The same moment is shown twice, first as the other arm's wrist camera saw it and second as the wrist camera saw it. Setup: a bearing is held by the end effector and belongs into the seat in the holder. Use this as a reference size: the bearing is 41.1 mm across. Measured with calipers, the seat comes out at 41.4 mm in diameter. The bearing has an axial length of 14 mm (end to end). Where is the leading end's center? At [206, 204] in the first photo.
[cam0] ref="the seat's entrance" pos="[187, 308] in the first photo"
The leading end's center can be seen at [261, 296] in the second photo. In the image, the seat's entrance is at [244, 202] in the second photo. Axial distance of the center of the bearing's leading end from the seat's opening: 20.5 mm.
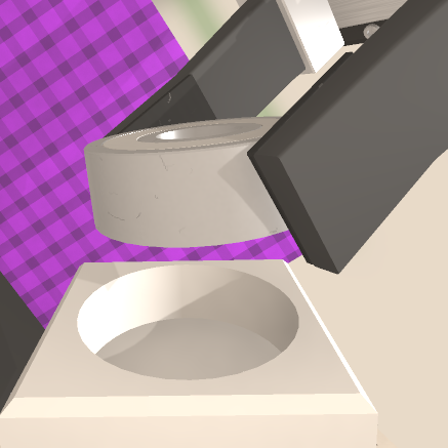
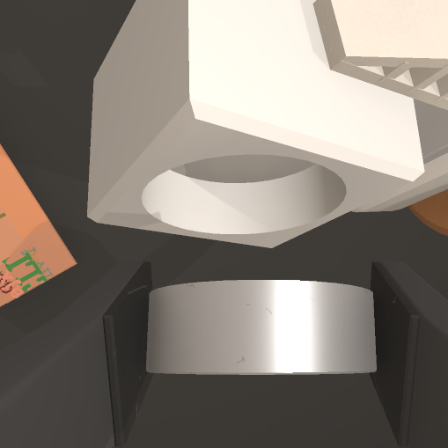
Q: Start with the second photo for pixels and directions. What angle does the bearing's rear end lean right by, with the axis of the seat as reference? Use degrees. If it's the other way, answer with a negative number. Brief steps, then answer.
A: Leading end at [261, 296]
10 mm back along its center line: [261, 350]
If it were straight, that would be at [264, 350]
The difference has a component of 2.8 px left
At about 5.46 px/mm, that's 2.8 / 5.46 = 0.5 mm
Its rear end leans asin(0.5 / 10) = 3° that way, so its leading end points right
Answer: -3

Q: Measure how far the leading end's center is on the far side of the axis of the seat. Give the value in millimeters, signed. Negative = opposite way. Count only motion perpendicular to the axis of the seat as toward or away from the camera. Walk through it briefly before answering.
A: The second photo: leading end at [261, 296], seat at [244, 202]
The first photo: leading end at [206, 204], seat at [187, 308]
Let g be the gap along the axis, d the offset away from the second photo's camera, and s the offset to the right in the second photo
s ≈ 2.3 mm
In the second photo it looks 17.8 mm out along the axis: 0.93 g + 0.38 d = 17.8
In the first photo it looks 4.0 mm across the axis (right is positive): -0.83 d + 0.56 s = 4.0
Solving: g = 20.5 mm, d = -3.3 mm
Answer: -3.3

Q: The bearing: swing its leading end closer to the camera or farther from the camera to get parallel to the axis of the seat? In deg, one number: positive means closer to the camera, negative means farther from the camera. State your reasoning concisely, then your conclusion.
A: If it were straight, the bearing would be seen about 79° from end-on
It's seen about 83° from end-on
Its rear end leans 83 - 79 = 4° farther from the camera, so its leading end points closer to the camera
Answer: -4
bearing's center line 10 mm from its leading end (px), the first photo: [200, 151]
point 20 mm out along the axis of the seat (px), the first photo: [185, 207]
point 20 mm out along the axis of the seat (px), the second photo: [249, 297]
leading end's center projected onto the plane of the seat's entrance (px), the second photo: [255, 195]
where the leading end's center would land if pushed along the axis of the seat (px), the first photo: [207, 308]

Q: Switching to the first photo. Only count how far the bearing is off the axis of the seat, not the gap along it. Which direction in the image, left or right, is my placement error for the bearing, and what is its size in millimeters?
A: Right, 4.0 mm
